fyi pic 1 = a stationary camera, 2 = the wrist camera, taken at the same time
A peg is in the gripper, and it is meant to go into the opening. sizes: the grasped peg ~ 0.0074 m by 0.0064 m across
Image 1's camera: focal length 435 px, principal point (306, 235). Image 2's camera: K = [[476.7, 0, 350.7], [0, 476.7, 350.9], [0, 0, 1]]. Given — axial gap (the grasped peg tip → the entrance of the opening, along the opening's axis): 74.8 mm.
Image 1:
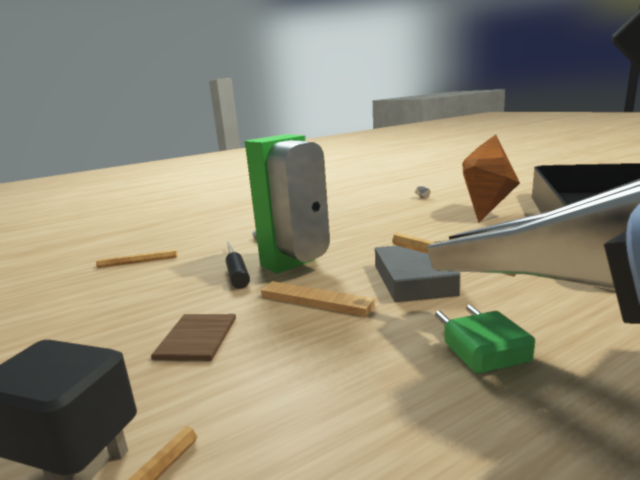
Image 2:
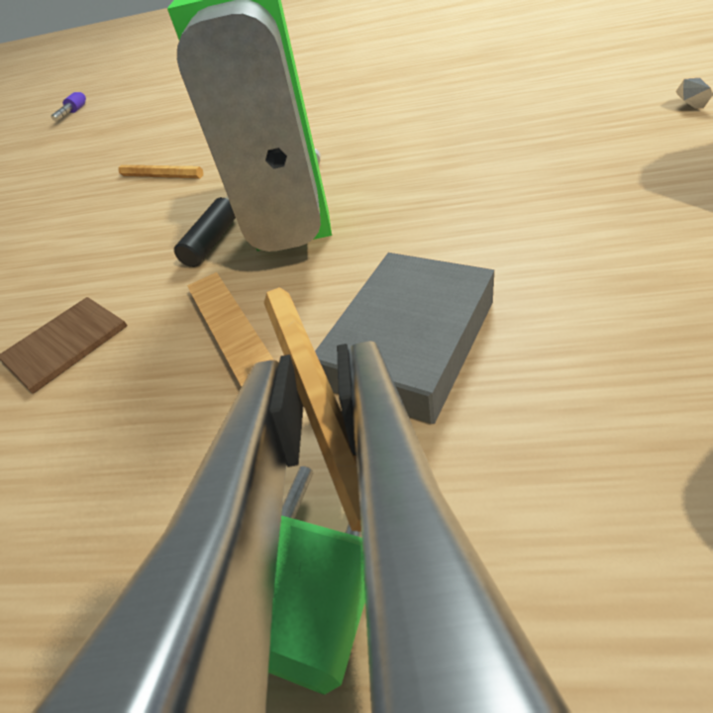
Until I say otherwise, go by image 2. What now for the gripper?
Swing the peg's back end 15° to the left, pivoting on its tip. Shift the peg 0.8 mm to the left and 7.0 mm nearer to the camera. Then push it straight in.
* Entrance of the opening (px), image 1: (316, 206)
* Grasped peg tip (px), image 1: (394, 238)
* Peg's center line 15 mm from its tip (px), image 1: (418, 244)
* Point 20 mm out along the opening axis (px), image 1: (334, 211)
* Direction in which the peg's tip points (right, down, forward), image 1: [-0.79, -0.23, 0.57]
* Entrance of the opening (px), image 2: (276, 158)
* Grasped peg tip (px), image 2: (276, 298)
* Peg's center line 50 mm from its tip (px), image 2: (338, 448)
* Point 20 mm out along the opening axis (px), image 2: (275, 182)
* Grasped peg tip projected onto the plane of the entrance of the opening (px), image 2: (278, 176)
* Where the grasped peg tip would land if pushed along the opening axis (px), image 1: (315, 216)
